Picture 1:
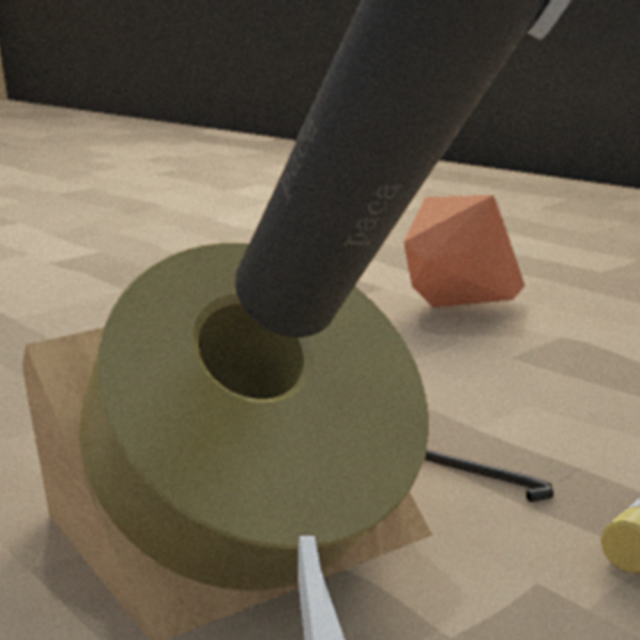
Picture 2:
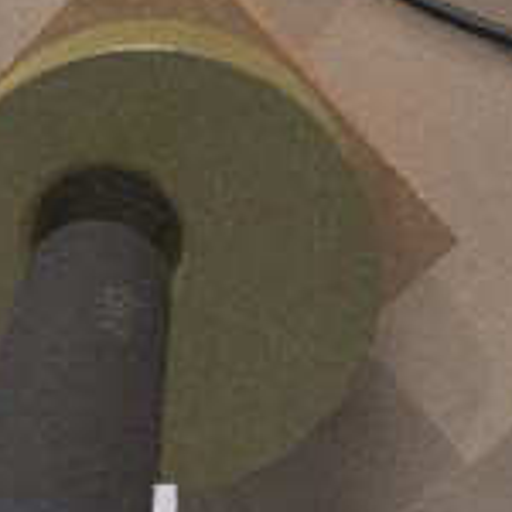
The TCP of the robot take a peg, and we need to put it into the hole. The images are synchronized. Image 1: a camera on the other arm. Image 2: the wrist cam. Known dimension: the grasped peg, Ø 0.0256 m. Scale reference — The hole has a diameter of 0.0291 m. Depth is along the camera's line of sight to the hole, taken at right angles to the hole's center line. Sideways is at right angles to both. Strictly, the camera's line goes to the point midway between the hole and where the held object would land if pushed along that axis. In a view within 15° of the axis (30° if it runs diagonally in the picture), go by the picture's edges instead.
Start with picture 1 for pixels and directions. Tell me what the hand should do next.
It's lined up and straight, so slide it straight in.
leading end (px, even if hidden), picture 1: [284, 296]
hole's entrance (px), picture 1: [254, 346]
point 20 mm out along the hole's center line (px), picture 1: [279, 301]
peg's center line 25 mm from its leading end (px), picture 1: [323, 226]
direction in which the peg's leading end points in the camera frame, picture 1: [-0.29, 0.38, 0.88]
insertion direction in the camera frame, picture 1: [-0.29, 0.38, 0.88]
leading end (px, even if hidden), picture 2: [98, 288]
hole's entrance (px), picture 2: [105, 245]
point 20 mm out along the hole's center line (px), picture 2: [98, 278]
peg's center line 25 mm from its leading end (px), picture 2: [86, 339]
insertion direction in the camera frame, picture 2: [0.00, -0.43, 0.90]
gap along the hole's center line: 23.3 mm
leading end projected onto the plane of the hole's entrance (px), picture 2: [107, 249]
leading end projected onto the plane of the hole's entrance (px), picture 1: [254, 349]
